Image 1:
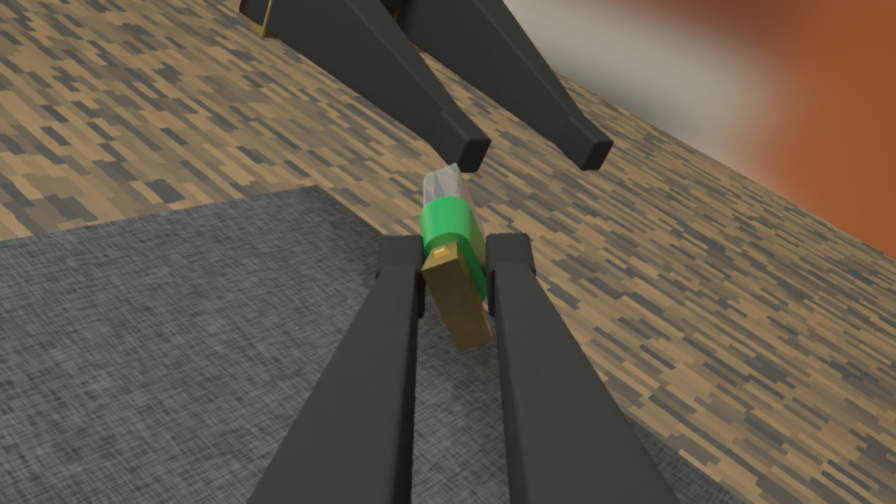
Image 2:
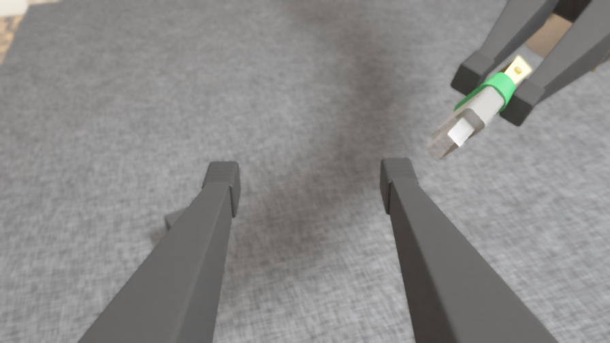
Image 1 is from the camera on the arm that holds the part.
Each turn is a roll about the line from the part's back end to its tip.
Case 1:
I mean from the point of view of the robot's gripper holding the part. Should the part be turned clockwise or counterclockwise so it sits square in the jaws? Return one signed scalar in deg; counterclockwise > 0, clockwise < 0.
-20
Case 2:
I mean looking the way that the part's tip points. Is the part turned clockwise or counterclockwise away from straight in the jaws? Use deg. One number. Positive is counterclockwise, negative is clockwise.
20
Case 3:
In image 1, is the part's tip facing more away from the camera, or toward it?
Away
